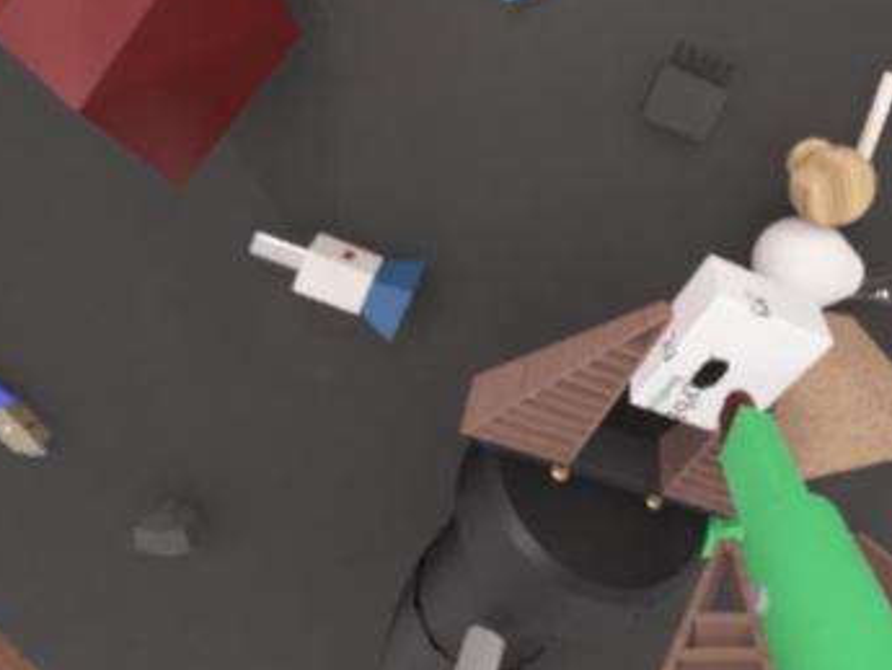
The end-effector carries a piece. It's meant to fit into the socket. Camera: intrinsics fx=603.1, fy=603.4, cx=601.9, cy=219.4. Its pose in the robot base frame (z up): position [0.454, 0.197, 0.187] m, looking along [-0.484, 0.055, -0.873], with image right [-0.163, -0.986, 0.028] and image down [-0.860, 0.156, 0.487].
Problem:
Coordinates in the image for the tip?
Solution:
(734, 409)
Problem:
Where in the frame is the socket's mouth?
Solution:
(710, 373)
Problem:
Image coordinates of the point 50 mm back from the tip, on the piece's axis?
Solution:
(799, 573)
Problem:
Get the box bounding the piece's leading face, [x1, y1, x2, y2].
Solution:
[717, 389, 751, 430]
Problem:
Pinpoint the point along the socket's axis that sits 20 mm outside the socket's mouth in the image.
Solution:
(721, 441)
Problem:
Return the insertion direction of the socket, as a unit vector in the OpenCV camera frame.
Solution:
[0.01, -0.56, 0.83]
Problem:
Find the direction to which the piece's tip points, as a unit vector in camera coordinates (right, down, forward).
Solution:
[0.01, -0.22, 0.98]
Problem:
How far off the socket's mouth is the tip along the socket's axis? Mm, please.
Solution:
11 mm
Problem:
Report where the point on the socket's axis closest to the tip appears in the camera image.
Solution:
(716, 410)
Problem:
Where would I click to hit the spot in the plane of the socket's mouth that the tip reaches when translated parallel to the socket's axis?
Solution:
(727, 373)
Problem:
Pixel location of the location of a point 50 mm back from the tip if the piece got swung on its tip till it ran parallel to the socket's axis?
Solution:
(784, 648)
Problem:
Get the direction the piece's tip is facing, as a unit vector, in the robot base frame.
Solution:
[-0.29, 0.01, -0.96]
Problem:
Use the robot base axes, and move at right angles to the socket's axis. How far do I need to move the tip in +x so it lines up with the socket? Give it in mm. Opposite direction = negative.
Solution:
+1
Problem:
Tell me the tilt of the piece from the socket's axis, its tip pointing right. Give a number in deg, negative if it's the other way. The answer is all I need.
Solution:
-5.1
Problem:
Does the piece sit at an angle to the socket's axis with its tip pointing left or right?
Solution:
Left
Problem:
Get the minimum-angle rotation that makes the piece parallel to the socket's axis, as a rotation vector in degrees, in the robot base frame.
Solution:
[-4, -21, 1]
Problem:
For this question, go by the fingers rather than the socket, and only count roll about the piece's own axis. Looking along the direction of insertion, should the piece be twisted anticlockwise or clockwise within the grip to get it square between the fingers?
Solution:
anticlockwise
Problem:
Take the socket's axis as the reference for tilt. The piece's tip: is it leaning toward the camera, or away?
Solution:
away
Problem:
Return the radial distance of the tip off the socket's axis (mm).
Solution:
4 mm
